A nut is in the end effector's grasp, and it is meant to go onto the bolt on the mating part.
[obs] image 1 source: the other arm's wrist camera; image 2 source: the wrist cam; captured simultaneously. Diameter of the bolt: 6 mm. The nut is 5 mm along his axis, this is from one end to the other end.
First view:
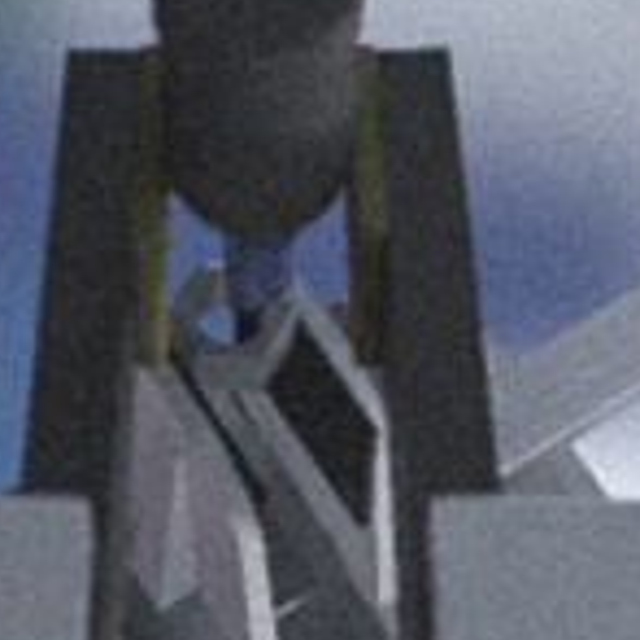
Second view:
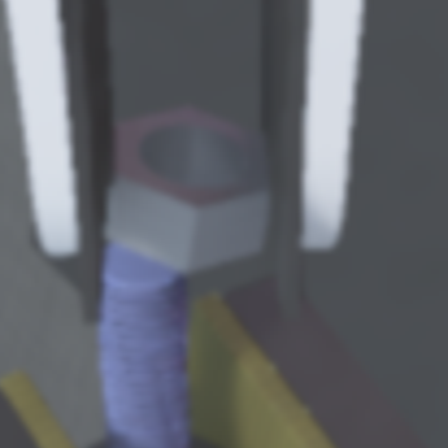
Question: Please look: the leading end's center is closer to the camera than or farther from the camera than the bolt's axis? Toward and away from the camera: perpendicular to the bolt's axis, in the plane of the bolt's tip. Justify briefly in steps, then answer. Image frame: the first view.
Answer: The first view: leading end at (232, 309), bolt at (258, 277)
The second view: leading end at (181, 221), bolt at (140, 260)
Let g be the gap along the axis, d the offset away from the first view's camera, and s the offset to the right in the first view
s ≈ -2.3 mm
In the first view it looks 2.7 mm out along the axis: 0.44 g - 0.9 d - 0.01 s = 2.7
In the second view it looks 2.3 mm out along the axis: 0.83 g + 0.49 d - 0.27 s = 2.3
Solving: g = 2.9 mm, d = -1.5 mm
Answer: closer
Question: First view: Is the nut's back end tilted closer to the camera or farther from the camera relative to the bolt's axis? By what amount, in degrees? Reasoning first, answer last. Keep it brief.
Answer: Leading end at (232, 309)
10 mm back along its center line: (222, 371)
If it were straight, that would be at (233, 357)
The difference has a component of 13.9 px closer to the camera
At about 10.44 px/mm, that's 13.9 / 10.44 = 1.3 mm
Its back end leans asin(1.3 / 10) = 7° that way, so its leading end points farther from the camera
Answer: closer, 7°
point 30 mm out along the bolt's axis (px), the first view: (258, 414)
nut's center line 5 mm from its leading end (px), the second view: (192, 156)
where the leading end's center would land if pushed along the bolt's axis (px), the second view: (182, 260)
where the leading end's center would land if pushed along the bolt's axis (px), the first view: (231, 294)
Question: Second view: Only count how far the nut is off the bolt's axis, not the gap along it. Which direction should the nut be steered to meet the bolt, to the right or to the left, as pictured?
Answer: It should be steered to the left.
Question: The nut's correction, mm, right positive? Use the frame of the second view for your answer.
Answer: -2.7 mm
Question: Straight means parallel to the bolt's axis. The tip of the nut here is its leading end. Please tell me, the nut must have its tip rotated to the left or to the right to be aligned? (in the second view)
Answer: To the right.
